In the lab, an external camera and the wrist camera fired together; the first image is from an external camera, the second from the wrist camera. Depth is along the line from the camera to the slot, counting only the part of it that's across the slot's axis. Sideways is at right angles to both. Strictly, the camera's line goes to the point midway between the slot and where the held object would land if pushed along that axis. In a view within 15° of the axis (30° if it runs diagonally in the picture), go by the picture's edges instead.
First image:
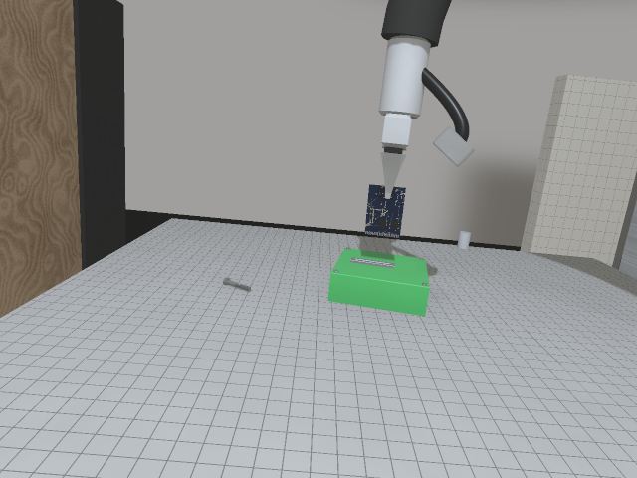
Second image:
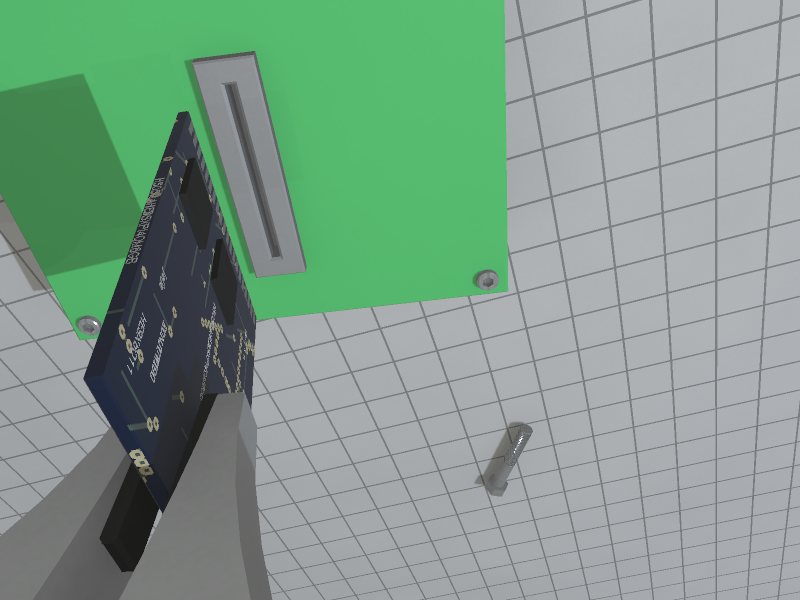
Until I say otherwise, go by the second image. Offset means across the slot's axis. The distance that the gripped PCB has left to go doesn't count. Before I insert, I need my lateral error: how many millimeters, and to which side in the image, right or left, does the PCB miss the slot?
3 mm, left
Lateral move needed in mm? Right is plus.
3 mm
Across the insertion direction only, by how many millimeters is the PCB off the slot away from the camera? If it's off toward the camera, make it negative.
-6 mm
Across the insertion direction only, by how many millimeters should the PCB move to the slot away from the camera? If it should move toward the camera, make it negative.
+6 mm
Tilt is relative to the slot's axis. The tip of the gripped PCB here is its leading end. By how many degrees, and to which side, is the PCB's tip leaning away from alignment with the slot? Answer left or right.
6 degrees, left
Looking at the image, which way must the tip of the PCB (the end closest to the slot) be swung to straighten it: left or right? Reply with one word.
right
